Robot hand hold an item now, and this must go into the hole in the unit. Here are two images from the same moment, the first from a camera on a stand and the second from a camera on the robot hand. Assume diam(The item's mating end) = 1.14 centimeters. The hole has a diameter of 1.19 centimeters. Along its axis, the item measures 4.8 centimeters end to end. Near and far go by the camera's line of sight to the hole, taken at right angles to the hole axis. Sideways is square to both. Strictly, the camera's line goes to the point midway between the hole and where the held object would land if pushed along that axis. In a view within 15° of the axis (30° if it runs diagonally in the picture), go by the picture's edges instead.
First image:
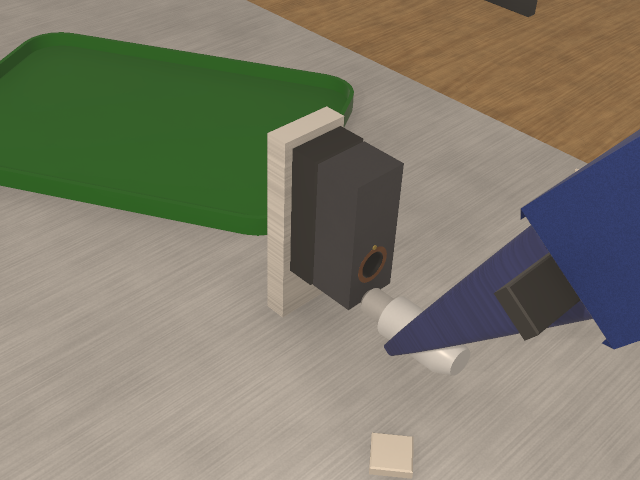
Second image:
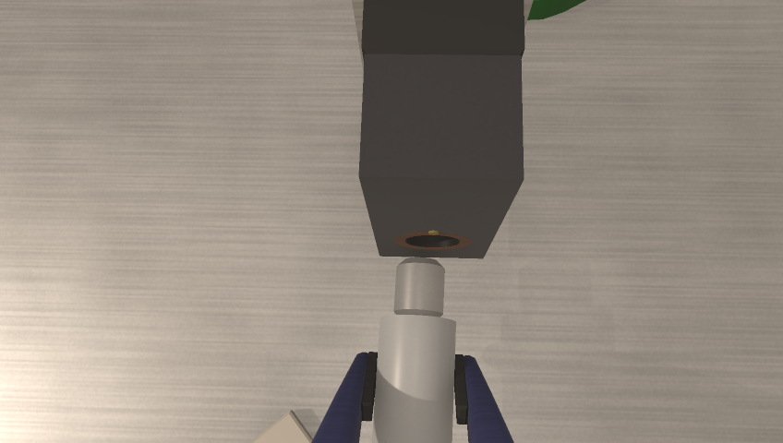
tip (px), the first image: (368, 298)
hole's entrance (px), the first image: (372, 264)
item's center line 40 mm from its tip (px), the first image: (443, 350)
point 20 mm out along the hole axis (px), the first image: (410, 289)
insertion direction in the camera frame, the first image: [-0.70, -0.46, 0.55]
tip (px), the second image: (421, 261)
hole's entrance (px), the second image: (432, 241)
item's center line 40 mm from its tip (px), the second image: (412, 439)
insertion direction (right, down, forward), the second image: [0.03, -0.97, 0.25]
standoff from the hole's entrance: 1.2 mm
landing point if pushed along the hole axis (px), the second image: (421, 256)
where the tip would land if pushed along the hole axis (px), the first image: (365, 296)
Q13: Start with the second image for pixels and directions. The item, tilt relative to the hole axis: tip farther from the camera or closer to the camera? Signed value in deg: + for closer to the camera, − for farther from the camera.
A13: -1.7
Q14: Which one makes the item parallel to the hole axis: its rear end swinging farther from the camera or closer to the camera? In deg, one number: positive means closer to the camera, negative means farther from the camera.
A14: -1.7
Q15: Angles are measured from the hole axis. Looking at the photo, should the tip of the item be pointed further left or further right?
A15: It should be pointed further left.
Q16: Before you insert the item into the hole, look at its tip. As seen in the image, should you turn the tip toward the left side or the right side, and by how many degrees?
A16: The left side, 1.7 degrees
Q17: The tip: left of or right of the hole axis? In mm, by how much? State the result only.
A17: left, 2.5 mm
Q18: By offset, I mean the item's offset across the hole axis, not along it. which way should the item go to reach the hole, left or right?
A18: right
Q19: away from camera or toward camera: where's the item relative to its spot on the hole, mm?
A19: away from camera, 15.6 mm
